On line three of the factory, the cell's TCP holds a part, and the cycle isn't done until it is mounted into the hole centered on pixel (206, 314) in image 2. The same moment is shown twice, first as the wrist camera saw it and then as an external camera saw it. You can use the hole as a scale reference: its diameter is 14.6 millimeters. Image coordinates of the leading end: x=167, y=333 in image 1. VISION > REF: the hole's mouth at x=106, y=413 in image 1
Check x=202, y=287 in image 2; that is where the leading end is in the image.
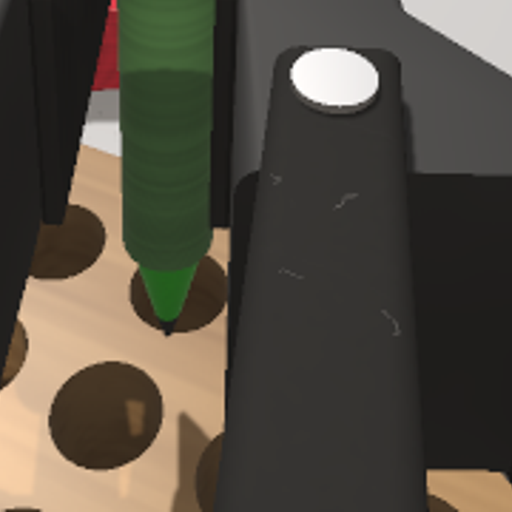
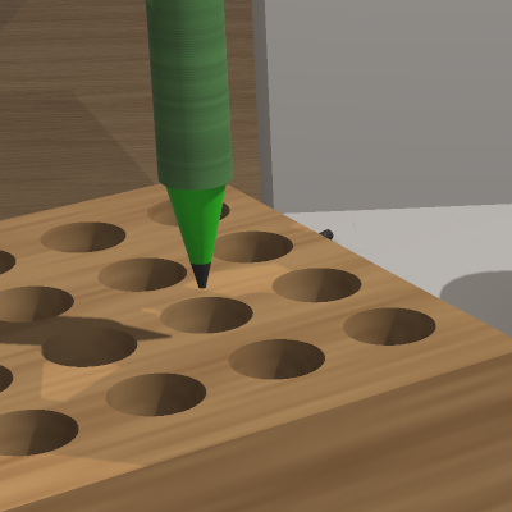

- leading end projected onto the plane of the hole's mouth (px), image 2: x=205, y=338
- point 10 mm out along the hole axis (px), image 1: x=104, y=360
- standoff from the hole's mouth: 9 mm
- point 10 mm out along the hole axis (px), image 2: x=203, y=255
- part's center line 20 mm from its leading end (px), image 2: x=194, y=162
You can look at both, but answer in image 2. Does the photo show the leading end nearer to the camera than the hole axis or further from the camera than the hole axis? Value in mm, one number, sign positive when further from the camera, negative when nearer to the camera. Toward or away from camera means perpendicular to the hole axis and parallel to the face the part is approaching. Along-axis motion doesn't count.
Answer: -9
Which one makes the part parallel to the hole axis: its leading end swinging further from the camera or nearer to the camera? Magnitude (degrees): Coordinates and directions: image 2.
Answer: 0 degrees
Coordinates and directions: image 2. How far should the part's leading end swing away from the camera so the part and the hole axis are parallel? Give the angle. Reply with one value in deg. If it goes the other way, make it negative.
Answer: 0
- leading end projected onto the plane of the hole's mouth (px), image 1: x=167, y=376
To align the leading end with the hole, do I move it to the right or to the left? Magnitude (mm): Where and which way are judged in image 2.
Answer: 0 mm
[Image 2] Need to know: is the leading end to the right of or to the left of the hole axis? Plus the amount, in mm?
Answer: 0 mm
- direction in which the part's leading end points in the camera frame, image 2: [-0.01, 0.88, 0.47]
